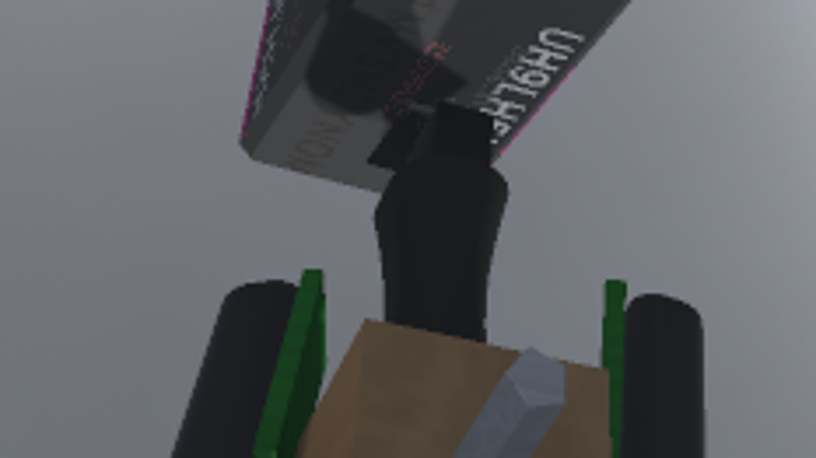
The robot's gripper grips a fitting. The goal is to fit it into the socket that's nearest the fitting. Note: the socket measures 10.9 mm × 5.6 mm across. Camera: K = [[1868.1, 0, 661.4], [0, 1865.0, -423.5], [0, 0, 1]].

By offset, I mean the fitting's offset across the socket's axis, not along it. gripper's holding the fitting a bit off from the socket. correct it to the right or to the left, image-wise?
to the left
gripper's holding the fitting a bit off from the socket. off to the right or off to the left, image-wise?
to the right
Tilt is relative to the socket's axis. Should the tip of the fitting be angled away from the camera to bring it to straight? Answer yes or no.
no
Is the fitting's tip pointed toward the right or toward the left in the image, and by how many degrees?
Toward the left, 3°
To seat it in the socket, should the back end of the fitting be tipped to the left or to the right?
left
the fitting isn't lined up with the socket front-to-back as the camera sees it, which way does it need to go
back, away from the camera
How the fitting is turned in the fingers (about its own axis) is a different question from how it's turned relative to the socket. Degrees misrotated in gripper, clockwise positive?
+21°
